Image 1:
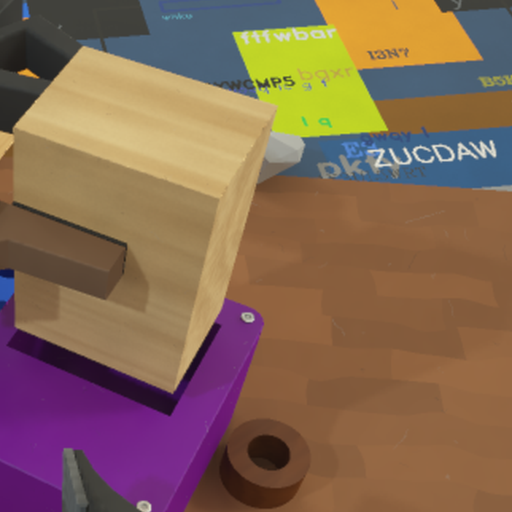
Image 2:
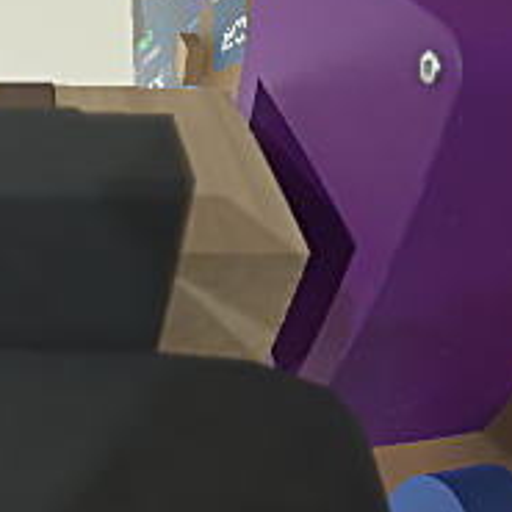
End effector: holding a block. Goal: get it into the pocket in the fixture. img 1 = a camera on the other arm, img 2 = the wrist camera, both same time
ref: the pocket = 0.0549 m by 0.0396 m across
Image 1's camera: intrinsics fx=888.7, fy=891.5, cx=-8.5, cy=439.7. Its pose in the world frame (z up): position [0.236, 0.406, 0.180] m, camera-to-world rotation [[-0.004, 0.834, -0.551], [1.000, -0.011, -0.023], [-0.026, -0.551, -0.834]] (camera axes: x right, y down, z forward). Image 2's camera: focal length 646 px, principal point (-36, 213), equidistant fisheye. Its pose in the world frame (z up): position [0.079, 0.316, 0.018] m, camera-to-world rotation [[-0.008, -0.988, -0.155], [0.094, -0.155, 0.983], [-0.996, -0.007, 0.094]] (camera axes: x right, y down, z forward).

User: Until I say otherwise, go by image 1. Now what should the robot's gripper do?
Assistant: It's lined up and straight, so guide it straight in.
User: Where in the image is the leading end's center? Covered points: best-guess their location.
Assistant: (118, 318)
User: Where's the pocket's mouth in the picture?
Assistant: (114, 335)
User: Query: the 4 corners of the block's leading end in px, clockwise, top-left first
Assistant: (70, 250), (221, 309), (172, 394), (14, 327)
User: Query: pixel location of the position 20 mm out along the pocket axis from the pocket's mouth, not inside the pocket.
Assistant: (120, 290)
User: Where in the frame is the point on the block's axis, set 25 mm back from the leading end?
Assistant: (126, 258)
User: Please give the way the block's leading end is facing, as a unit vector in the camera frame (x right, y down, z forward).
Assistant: [0.03, 0.55, 0.84]
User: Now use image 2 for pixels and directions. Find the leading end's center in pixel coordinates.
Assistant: (244, 233)
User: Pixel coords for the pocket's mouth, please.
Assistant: (277, 229)
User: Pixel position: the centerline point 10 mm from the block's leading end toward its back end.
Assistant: (197, 233)
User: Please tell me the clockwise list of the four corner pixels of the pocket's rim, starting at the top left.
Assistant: (258, 76), (357, 246), (284, 401), (226, 219)
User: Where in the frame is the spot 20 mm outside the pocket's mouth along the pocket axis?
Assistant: (182, 229)
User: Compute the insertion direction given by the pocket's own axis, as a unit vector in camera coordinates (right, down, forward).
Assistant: [1.00, 0.01, -0.09]
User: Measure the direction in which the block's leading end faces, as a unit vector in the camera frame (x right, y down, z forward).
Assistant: [1.00, 0.01, -0.09]
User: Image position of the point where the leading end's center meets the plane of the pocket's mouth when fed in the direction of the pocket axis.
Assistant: (275, 233)
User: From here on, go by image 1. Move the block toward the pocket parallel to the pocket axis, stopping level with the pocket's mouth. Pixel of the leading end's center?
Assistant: (116, 332)
